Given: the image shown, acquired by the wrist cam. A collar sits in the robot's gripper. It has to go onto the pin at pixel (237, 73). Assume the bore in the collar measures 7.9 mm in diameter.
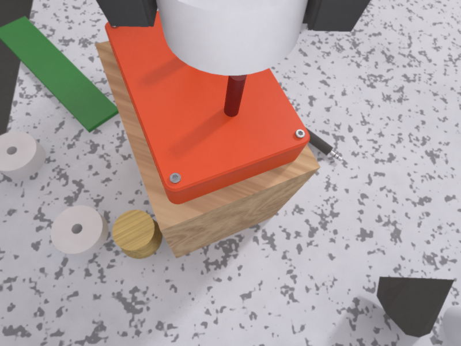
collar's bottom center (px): [231, 26]
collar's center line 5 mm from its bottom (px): [231, 9]
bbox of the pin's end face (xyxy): [229, 66, 246, 80]
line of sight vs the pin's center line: 43°
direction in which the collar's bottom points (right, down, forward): [-0.01, 0.44, 0.90]
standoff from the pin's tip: 33.5 mm
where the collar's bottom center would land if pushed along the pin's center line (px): [222, 100]
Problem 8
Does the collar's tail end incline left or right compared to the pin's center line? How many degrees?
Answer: left, 6°
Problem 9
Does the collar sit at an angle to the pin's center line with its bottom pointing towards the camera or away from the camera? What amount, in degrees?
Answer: towards, 2°
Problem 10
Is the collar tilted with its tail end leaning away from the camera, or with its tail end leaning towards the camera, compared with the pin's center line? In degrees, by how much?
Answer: away, 2°
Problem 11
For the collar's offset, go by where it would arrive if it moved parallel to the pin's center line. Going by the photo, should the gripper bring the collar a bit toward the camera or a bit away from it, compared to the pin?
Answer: A bit away from the camera, 14.7 mm.
